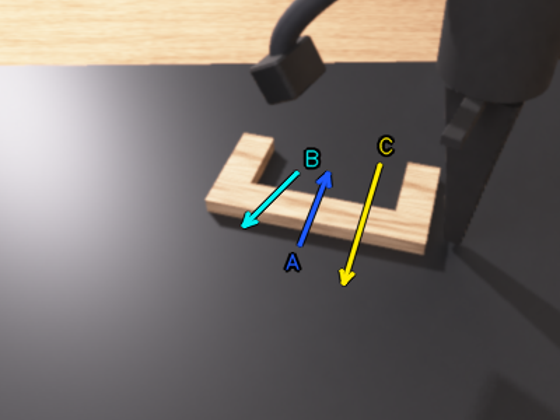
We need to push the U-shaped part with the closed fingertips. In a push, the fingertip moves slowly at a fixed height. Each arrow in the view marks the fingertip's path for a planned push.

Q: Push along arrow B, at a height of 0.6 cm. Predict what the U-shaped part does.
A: It slides, and turns counterclockwise by about 20° (seen from above).
